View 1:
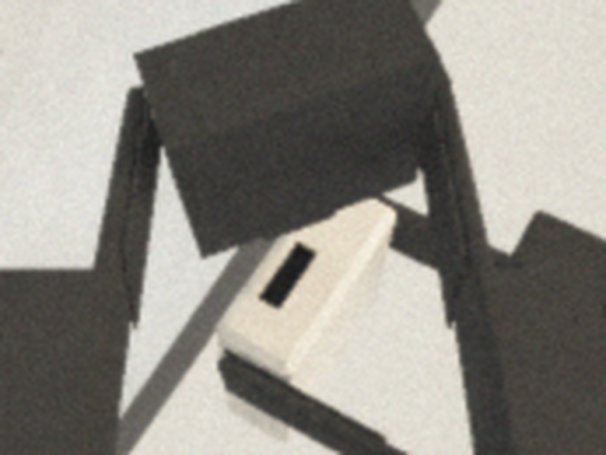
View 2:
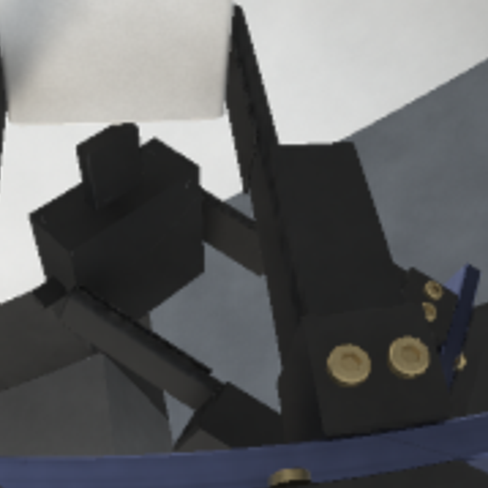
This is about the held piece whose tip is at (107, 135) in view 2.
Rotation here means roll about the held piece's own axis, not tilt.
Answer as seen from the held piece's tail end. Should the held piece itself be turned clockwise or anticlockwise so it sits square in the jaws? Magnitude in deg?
20° clockwise

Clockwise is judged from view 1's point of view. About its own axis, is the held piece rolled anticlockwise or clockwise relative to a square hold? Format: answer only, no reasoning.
anticlockwise

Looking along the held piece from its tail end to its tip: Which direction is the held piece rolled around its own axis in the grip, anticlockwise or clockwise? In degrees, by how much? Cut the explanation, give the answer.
20° anticlockwise
